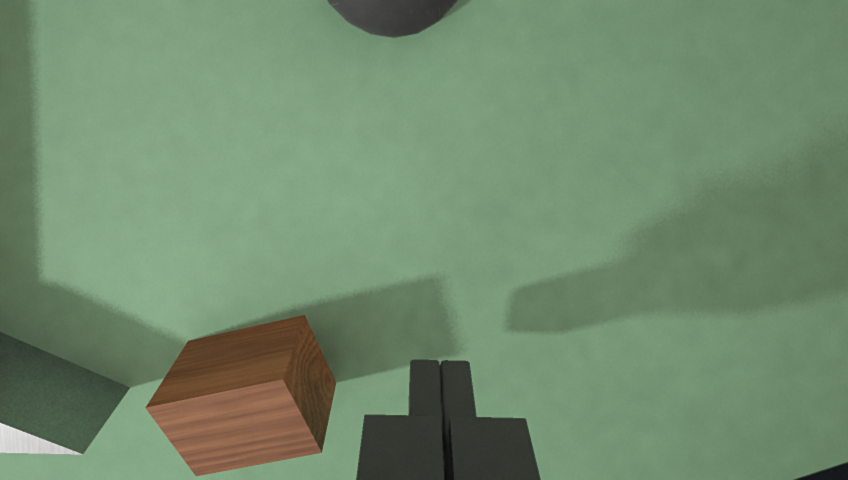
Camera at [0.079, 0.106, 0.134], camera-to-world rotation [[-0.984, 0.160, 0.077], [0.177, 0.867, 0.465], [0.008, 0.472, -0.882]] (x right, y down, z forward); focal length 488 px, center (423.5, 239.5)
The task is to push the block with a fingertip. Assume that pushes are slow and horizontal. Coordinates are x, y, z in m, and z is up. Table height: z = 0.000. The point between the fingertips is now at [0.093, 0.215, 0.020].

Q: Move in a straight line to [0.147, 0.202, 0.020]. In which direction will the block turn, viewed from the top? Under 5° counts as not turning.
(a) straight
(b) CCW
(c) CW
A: b

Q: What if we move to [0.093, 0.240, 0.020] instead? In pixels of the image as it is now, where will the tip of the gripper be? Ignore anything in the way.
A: [450, 432]

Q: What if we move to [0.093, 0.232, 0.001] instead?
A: [444, 374]
